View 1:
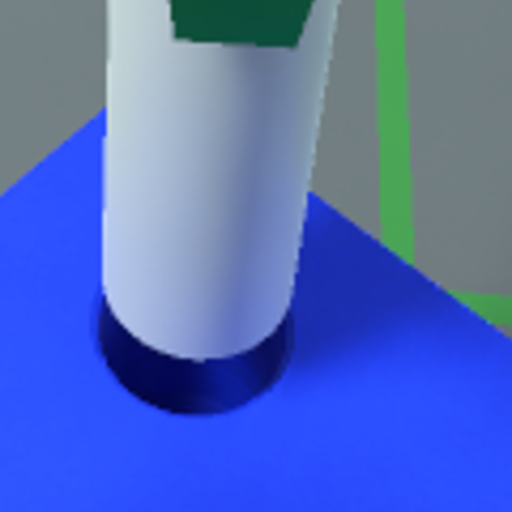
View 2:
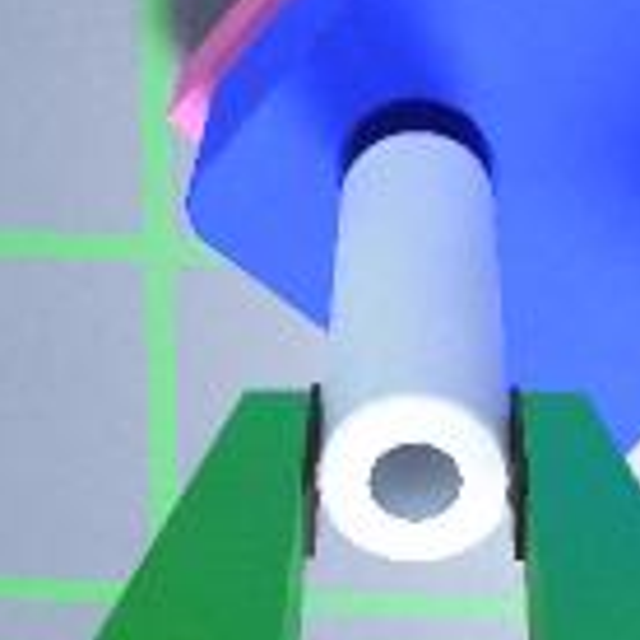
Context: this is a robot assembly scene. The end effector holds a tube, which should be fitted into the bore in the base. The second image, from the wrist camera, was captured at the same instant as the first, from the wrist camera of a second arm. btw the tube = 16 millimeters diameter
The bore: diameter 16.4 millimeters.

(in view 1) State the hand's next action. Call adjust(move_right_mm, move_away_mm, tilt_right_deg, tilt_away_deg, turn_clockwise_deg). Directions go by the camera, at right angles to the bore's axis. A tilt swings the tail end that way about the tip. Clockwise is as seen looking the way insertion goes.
adjust(0.0, 0.0, 0, 0, 0)
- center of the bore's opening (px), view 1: (192, 324)
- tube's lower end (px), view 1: (197, 272)
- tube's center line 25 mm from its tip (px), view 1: (214, 83)
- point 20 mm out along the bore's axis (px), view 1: (205, 186)
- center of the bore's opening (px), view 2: (417, 173)
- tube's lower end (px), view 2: (417, 203)
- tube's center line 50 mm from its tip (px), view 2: (415, 453)
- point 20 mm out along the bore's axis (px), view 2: (416, 253)
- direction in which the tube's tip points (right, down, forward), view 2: [0.00, -0.40, 0.92]
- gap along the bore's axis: 8 mm
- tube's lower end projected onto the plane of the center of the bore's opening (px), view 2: (417, 172)
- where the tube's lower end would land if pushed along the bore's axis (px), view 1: (192, 324)
